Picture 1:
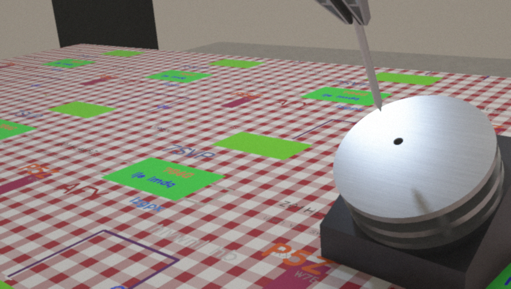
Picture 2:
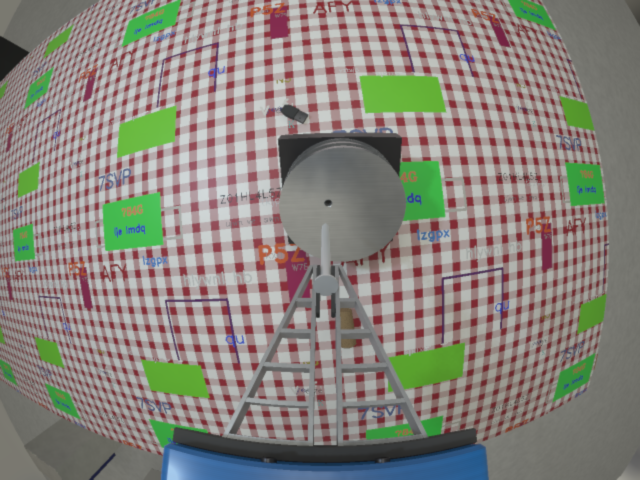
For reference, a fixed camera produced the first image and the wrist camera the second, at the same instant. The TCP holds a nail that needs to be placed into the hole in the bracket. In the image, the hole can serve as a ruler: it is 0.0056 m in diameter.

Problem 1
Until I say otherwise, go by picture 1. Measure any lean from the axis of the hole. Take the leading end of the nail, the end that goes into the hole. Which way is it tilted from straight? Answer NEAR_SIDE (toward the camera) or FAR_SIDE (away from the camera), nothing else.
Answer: NEAR_SIDE

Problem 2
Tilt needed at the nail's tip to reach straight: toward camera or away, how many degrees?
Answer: Away, 6.8°

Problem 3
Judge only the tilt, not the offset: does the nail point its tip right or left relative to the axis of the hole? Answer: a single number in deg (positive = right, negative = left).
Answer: -6.3

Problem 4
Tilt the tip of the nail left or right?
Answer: Right

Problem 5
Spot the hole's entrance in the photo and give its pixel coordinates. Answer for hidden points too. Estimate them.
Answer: [398, 141]

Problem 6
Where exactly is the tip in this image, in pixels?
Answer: [380, 111]

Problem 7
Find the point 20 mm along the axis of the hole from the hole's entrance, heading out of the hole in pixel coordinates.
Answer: [389, 119]

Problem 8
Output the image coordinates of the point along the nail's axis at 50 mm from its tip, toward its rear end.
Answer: [362, 39]

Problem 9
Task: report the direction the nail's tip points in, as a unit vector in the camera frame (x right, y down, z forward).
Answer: [0.32, 0.78, 0.54]

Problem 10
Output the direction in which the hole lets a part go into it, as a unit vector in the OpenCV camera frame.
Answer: [0.42, 0.67, 0.62]

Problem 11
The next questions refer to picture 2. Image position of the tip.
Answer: [325, 223]

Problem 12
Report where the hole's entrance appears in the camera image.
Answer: [328, 203]

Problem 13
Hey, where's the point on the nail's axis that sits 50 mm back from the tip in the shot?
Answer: [325, 257]

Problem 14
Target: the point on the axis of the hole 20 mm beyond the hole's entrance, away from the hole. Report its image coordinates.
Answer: [328, 215]

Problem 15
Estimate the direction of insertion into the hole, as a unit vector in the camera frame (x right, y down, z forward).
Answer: [-0.01, -0.53, 0.85]

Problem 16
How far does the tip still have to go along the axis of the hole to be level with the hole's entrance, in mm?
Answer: 28.0 mm

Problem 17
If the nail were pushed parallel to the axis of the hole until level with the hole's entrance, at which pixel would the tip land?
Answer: [325, 205]

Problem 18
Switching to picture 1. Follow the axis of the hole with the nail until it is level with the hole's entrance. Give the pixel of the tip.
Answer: [393, 142]

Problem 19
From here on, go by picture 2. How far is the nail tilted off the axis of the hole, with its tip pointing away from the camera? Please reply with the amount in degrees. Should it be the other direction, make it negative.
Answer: 9.2

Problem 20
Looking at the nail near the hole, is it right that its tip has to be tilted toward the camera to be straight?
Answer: Yes
